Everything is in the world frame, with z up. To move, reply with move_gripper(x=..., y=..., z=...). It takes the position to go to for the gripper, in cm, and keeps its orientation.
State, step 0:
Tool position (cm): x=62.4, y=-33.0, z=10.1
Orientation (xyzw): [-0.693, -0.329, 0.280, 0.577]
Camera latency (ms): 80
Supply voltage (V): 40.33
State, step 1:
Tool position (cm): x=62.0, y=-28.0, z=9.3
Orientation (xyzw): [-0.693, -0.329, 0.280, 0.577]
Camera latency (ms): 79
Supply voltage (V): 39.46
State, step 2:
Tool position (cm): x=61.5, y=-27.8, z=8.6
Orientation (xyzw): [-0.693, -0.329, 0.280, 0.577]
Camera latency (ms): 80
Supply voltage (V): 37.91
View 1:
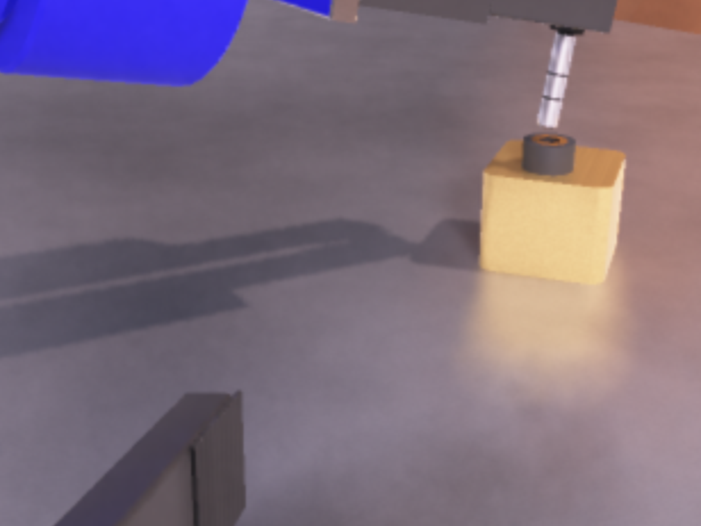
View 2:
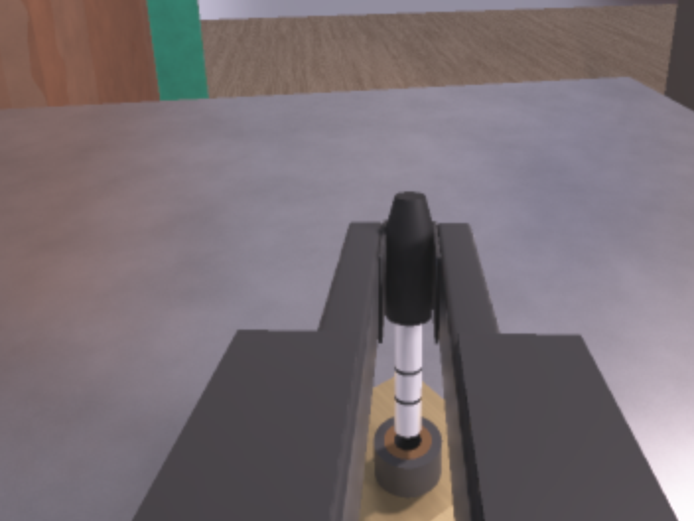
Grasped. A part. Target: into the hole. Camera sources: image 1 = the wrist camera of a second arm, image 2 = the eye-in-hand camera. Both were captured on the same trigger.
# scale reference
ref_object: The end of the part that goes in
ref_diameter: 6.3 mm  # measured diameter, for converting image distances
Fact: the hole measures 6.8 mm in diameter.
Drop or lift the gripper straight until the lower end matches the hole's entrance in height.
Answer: move_gripper(x=61.5, y=-27.8, z=8.2)

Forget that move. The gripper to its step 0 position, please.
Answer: move_gripper(x=62.4, y=-33.0, z=10.1)

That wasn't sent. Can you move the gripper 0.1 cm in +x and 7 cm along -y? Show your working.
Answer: Now at x=61.5, y=-27.8, z=8.6
Move by x=0.1, y=-7.0, z=0.0
x: 61.5 + 0.1 = 61.6
y: -27.8 - 7.0 = -34.8
z: 8.6 + 0.0 = 8.6
=> move_gripper(x=61.6, y=-34.8, z=8.6)
